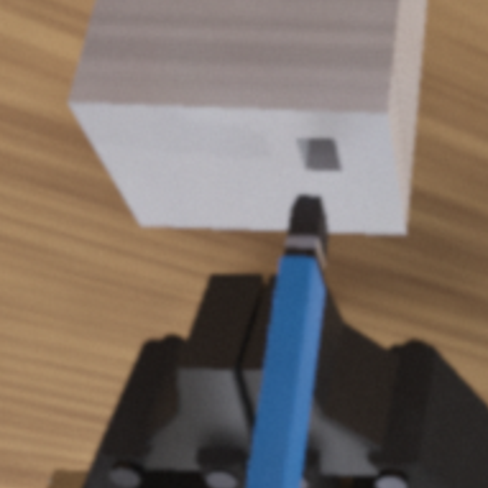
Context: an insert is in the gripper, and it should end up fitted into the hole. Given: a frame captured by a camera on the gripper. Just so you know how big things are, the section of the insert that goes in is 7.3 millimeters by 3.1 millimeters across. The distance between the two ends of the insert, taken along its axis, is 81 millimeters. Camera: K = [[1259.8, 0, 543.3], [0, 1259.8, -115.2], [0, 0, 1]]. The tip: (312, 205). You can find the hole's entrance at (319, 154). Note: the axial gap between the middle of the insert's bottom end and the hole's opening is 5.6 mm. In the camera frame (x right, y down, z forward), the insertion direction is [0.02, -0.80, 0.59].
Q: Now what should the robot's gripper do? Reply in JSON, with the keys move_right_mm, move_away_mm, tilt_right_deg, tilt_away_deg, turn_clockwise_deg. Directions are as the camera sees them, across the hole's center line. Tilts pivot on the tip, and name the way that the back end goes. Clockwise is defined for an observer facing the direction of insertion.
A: {"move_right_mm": 0.0, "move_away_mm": 0.0, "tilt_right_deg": 0, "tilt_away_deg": 0, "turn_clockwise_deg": 0}

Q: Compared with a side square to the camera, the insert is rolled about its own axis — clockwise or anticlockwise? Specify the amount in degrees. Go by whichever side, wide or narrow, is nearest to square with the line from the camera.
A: anticlockwise, 9.5 deg
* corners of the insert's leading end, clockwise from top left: (298, 194), (320, 195), (326, 215), (304, 215)
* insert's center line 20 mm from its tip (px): (284, 407)
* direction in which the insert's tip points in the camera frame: [0.02, -0.80, 0.59]
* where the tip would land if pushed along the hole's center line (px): (319, 154)
